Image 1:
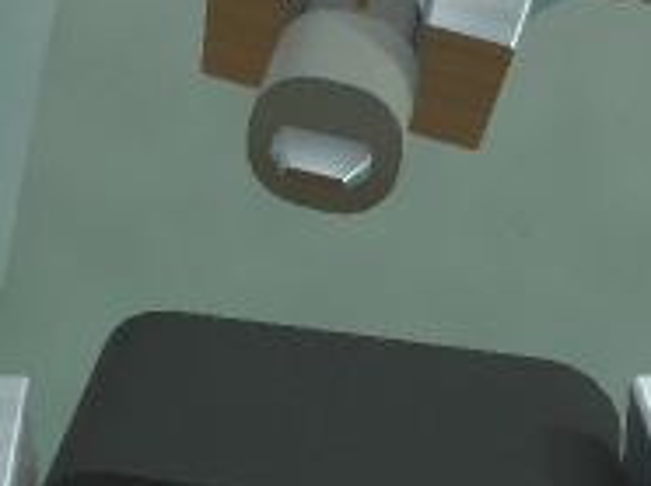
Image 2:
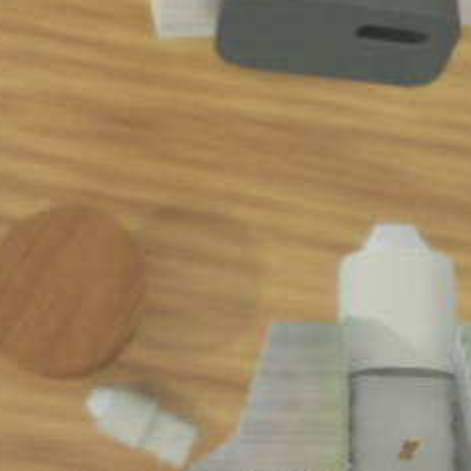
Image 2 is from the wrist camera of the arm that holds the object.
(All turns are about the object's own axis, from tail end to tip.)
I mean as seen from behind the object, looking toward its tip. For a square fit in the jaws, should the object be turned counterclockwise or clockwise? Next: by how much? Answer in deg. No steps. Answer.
Counterclockwise, 3°

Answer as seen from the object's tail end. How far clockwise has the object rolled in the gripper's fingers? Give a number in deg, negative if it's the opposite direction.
3

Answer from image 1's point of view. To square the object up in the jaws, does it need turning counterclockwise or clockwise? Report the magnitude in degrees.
Clockwise, 3°

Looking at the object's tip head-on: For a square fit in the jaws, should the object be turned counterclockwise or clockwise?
Clockwise
